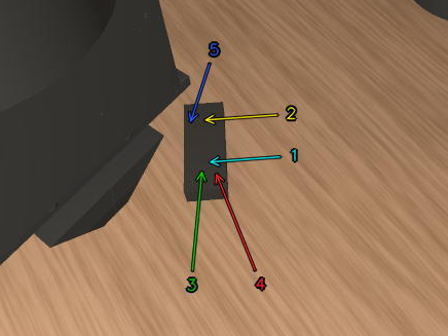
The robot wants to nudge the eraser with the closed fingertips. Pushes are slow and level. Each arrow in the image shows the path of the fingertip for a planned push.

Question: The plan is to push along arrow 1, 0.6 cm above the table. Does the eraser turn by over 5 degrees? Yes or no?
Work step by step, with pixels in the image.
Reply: The push goes from (280, 156) to (210, 161).
In the image, it goes mostly left.
The center of mass is at (205, 150).
The push's line passes below the center of mass.
Pushing left, below the center of mass, turns it clockwise.
Answer: Yes
